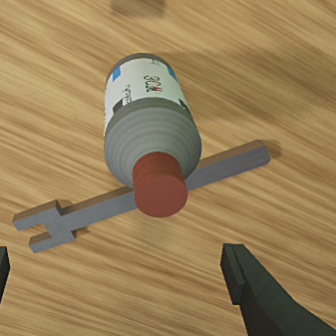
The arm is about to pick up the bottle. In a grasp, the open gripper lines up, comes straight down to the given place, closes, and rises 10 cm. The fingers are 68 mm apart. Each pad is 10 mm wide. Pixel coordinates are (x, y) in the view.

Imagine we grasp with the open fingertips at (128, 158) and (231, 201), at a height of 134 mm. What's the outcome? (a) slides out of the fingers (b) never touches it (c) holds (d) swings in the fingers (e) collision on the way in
c
